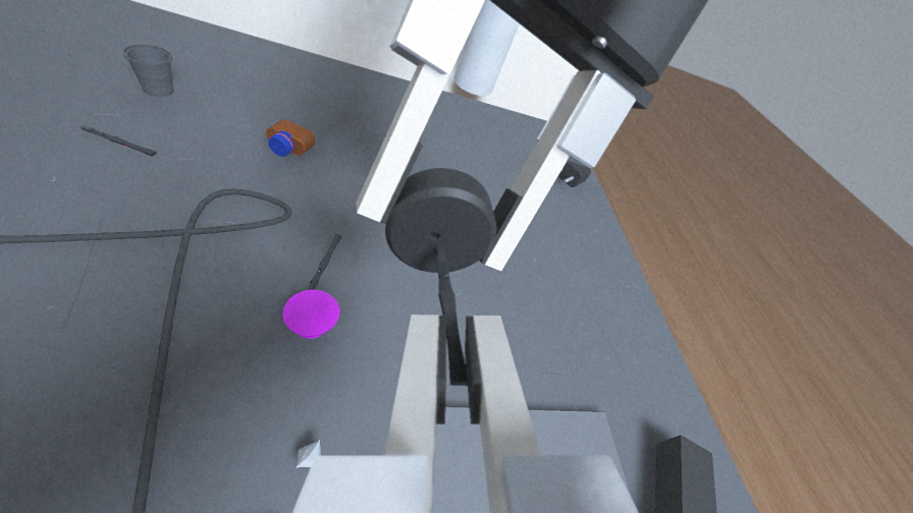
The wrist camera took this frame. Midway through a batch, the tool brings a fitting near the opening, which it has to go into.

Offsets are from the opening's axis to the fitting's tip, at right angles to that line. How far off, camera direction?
5 mm too far from the camera.

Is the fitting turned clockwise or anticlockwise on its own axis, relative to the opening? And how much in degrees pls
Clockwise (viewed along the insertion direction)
Hard to tell from this view: somewhere between 16° clockwise and 20° anticlockwise. I'd look again from closer, or from another side.

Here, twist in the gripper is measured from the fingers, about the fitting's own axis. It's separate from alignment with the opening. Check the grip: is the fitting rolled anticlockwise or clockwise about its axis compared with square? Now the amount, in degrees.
Hard to tell from this view: somewhere between 47° clockwise and 11° clockwise. A closer look or another angle would help.

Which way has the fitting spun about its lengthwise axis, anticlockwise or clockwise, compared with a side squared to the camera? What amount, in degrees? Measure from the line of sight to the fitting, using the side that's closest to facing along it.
Can't tell exactly from this view: probably between 35° clockwise and 1° anticlockwise. I'd look again from closer, or from another side.

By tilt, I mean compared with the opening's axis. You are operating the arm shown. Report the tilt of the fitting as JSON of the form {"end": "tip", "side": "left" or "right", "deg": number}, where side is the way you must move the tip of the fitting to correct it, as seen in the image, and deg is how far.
{"end": "tip", "side": "right", "deg": 4}

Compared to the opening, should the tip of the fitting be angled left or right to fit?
Right.
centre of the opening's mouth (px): [434, 235]
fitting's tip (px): [439, 247]
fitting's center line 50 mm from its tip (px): [456, 356]
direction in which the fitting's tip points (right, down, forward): [-0.14, -0.69, 0.71]
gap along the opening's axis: 1 mm
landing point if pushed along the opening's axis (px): [439, 245]
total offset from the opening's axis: 5 mm
